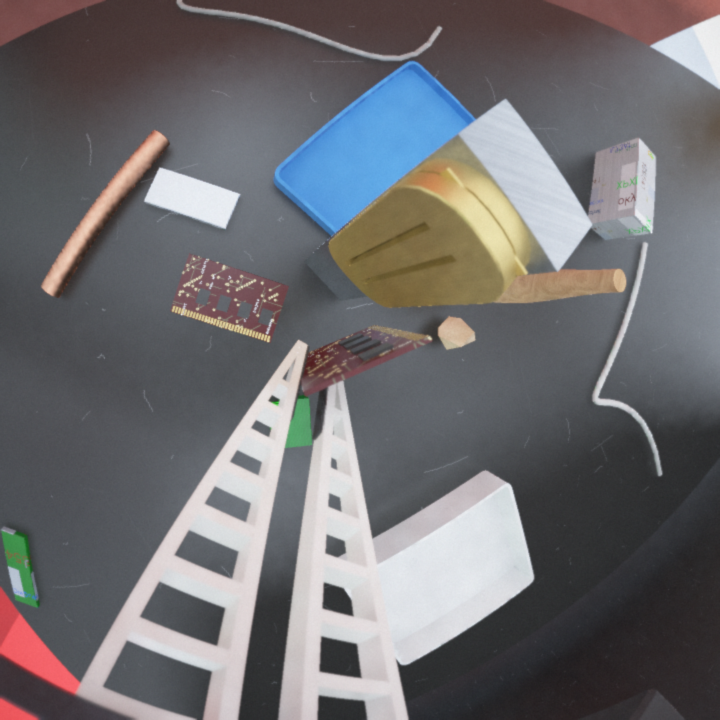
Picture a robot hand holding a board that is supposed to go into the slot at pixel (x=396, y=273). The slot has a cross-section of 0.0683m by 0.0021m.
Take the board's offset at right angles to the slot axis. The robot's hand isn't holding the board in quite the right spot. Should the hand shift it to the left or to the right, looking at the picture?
It should shift it to the left.

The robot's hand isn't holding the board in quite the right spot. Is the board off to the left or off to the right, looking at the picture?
It's off to the right.

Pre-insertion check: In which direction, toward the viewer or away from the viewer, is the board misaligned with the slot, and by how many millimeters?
Away from the viewer, 24.2 mm

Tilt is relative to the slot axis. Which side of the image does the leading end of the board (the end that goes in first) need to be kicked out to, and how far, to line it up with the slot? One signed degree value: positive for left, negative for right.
22°

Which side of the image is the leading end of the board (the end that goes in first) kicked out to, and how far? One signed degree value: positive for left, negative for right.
-22°
